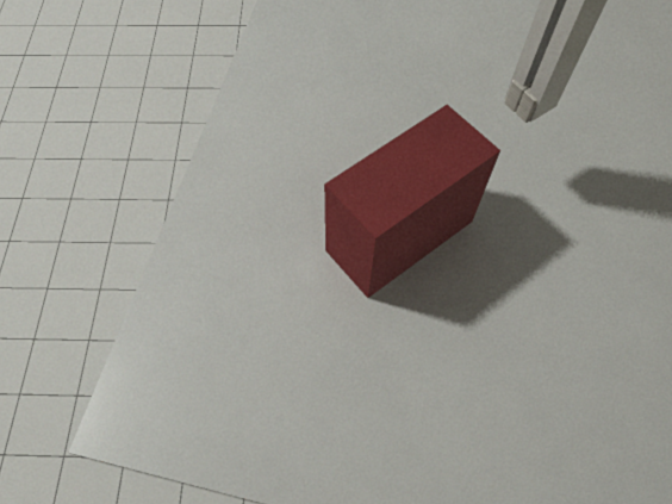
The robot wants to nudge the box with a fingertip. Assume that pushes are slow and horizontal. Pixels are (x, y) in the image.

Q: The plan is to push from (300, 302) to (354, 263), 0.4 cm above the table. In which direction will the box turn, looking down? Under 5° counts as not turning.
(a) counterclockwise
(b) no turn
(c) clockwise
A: b
